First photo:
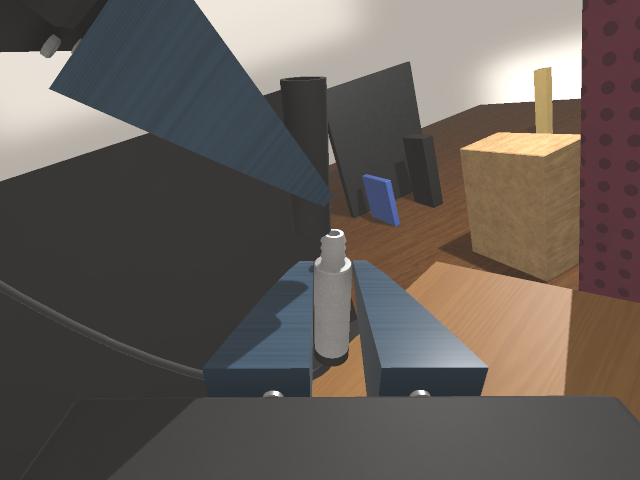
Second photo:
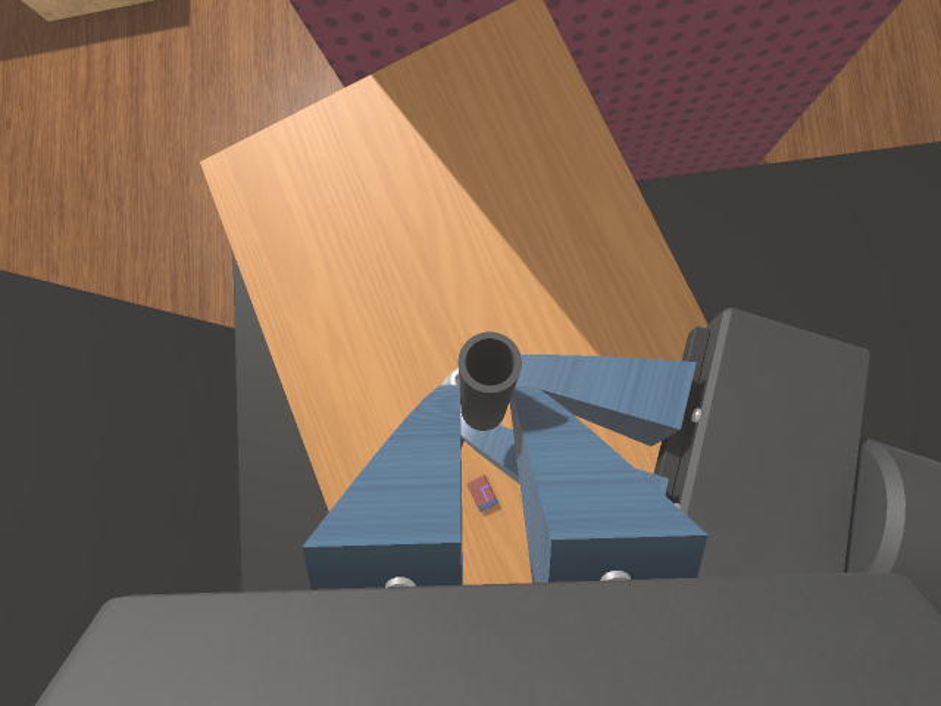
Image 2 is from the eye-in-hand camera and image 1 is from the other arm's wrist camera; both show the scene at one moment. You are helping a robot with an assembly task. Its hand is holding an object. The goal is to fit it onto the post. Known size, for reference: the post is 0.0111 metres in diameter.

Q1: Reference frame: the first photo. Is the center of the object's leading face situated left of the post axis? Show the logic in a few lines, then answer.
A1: Leading end at (311, 230), post at (333, 233)
Gap along the axis ≈ 6.8 mm
Pushed straight on, it lands at (312, 245)
Its miss has a component of 21.3 px left
Scale that way ≈ 2.41 px/mm
Offset = 21.3 / 2.41 = 8.8 mm
=> Yes
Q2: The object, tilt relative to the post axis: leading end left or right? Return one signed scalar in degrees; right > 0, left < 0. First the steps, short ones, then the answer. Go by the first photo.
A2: Leading end at (311, 230)
50 mm back along its center line: (304, 93)
If it were straight, that would be at (309, 93)
The difference has a component of 5.8 px left
At about 3.07 px/mm, that's 5.8 / 3.07 = 1.9 mm
Its back end leans asin(1.9 / 50) = 2° that way, so its leading end points right
=> 2
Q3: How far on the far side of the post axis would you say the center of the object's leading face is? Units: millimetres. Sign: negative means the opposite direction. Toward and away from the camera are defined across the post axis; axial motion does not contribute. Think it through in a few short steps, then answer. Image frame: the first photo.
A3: The first photo: leading end at (311, 230), post at (333, 233)
The second photo: leading end at (483, 408), post at (462, 379)
Let g be the gap along the axis, d the offset away from the first photo's camera, and s the offset to the right in the first photo
s ≈ -8.8 mm
In the first photo it looks 1.0 mm out along the axis: 0.89 g + 0.45 d + 0.01 s = 1.0
In the second photo it looks 6.5 mm across the axis (right is positive): -0.92 d + 0.39 s = 6.5
Solving: g = 6.7 mm, d = -10.8 mm
=> -10.8
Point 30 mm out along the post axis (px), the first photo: (334, 164)
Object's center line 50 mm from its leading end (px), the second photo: (489, 367)
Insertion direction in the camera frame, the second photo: [0.00, 0.34, 0.94]
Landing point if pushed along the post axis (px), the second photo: (482, 413)
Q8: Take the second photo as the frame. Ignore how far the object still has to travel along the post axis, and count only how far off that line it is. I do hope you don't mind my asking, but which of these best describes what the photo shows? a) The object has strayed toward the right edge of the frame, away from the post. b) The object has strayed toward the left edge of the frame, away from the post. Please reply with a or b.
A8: a
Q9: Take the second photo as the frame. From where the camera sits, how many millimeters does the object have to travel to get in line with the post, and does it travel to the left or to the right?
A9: 7.3 mm, to the left
